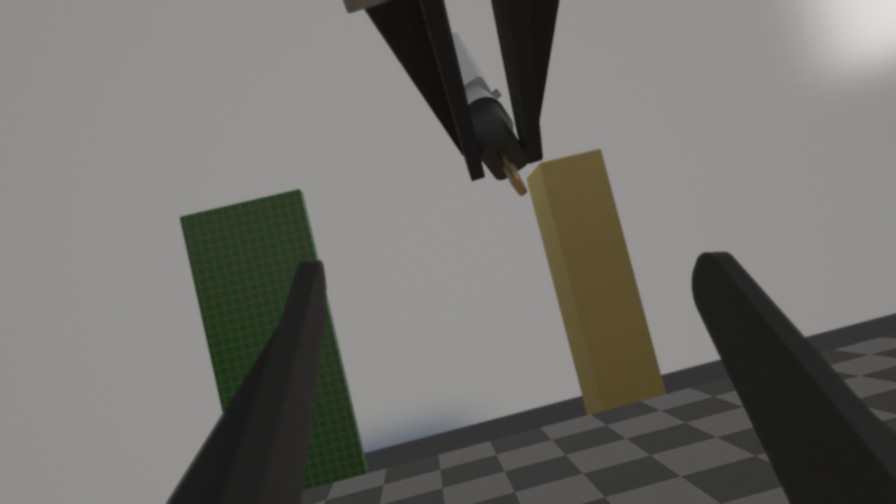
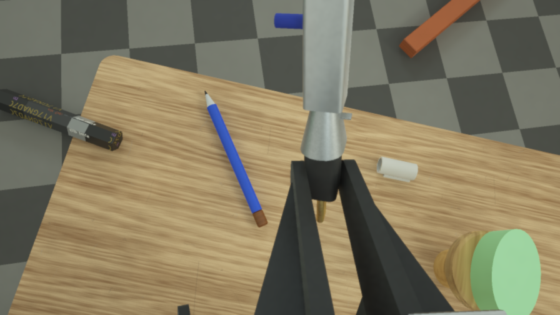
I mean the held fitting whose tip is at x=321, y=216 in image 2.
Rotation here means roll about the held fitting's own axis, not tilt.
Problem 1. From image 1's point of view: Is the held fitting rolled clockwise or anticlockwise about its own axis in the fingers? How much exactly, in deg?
anticlockwise, 18.6°
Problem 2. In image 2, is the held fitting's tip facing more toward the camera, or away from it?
away
